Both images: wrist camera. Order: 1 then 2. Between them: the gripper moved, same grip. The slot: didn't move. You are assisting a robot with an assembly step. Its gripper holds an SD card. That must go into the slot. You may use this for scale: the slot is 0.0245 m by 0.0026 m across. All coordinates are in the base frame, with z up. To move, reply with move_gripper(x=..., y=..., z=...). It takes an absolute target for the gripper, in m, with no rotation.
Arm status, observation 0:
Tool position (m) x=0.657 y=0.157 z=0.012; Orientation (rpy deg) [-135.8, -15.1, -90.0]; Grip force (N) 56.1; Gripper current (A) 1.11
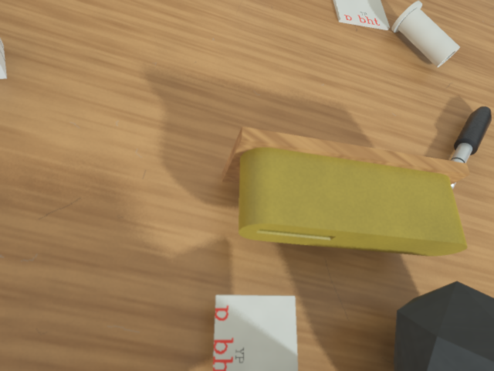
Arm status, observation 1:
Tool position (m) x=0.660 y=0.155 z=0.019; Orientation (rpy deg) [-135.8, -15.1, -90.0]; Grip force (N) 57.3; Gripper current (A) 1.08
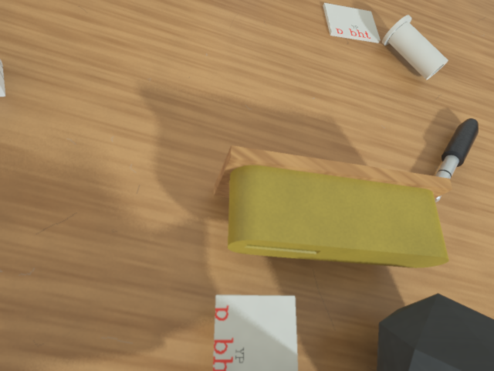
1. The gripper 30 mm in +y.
move_gripper(x=0.660, y=0.185, z=0.019)
